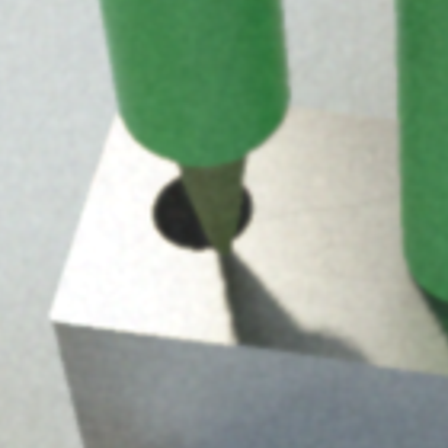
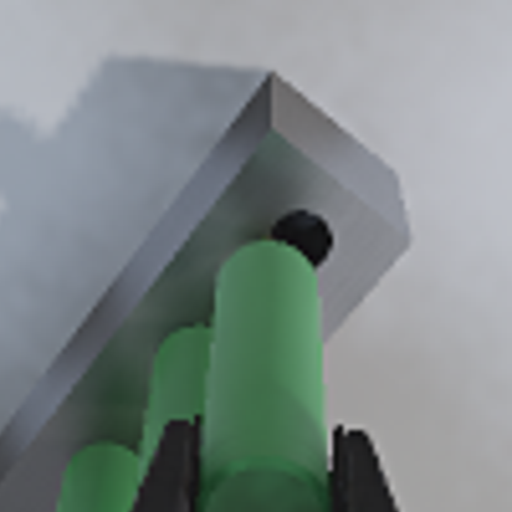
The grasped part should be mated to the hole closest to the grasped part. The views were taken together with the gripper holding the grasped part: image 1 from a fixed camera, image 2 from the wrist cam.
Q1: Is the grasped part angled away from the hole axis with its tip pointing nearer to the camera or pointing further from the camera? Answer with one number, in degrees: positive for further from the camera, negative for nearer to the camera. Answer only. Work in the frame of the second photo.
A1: 0
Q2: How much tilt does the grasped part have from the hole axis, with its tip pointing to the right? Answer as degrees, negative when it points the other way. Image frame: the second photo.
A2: 0
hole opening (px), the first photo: [202, 210]
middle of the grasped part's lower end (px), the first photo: [223, 248]
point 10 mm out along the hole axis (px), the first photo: [192, 144]
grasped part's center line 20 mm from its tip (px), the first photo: [205, 113]
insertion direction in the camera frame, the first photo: [0.04, 0.56, 0.83]
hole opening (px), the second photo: [300, 241]
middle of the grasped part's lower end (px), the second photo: [268, 240]
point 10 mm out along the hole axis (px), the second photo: [301, 263]
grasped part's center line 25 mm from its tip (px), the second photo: [267, 298]
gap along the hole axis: 0 mm
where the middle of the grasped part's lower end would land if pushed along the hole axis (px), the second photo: [268, 240]
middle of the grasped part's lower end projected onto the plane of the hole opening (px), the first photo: [223, 249]
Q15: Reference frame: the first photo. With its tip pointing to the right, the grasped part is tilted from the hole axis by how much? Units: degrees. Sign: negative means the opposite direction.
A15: 0
